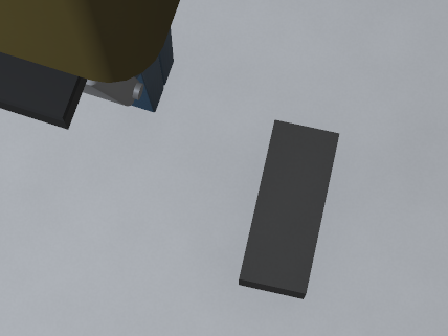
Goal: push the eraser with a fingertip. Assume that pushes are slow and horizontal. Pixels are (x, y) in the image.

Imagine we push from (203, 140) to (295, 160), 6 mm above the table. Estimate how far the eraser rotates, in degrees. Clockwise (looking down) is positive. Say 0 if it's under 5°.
29
